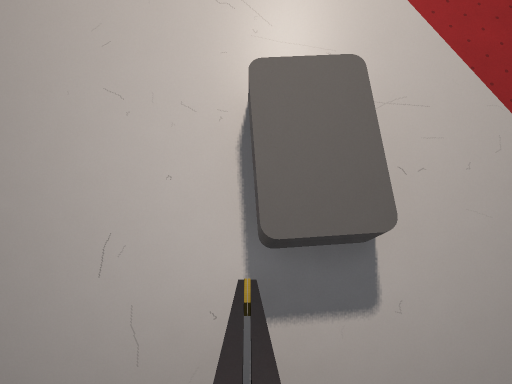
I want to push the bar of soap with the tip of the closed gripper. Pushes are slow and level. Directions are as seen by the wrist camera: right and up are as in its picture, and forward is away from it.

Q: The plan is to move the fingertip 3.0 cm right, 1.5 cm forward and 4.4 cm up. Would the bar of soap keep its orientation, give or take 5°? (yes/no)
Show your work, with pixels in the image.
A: The push goes from (247, 284) to (311, 183).
In the image, it goes mostly up.
The center of mass is at (312, 149).
The push's line passes right of the center of mass.
Pushing up, right of the center of mass, turns it counterclockwise.
Answer: no
